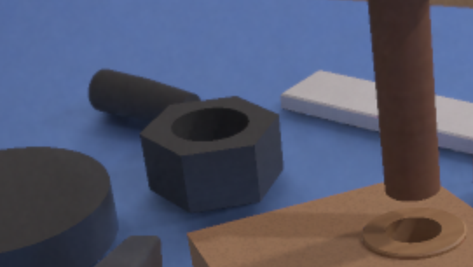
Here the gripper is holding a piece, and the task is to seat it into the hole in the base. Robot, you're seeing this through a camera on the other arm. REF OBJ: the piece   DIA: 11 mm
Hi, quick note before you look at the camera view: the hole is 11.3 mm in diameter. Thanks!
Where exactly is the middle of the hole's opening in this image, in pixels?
[413, 229]
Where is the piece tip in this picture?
[412, 188]
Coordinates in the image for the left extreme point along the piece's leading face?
[384, 190]
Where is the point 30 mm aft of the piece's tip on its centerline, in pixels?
[401, 42]
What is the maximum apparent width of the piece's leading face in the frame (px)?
56 px
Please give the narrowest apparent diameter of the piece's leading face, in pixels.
26 px
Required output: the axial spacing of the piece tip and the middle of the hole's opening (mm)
7.5 mm
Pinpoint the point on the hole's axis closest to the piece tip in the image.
[411, 195]
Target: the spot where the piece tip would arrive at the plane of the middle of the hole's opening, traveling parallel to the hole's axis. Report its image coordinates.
[414, 222]
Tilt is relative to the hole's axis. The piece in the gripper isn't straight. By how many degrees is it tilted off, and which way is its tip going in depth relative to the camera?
3°, tip away from the camera
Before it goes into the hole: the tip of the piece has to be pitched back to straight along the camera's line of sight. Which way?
Toward the lens
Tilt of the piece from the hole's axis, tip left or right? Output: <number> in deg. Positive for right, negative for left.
1
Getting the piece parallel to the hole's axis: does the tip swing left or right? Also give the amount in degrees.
left, 1°
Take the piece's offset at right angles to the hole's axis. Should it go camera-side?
Yes.
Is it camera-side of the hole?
No.
